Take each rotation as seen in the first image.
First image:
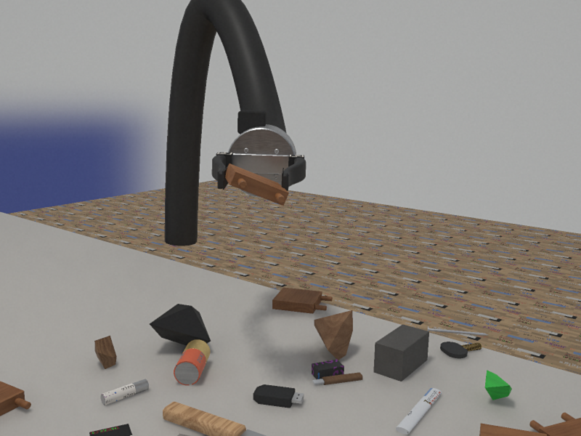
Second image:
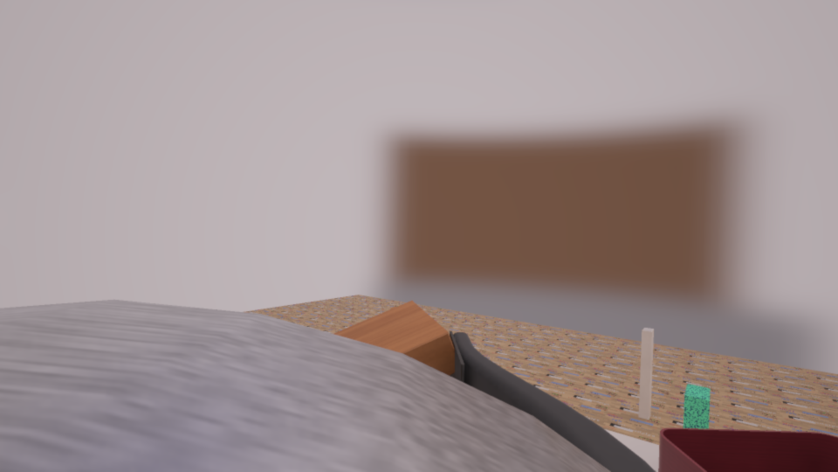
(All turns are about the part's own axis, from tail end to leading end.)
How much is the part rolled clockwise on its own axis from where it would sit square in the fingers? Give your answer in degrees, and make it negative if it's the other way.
21
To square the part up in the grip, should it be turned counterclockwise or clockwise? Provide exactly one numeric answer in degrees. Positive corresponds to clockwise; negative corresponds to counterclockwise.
-21
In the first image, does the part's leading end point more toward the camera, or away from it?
toward
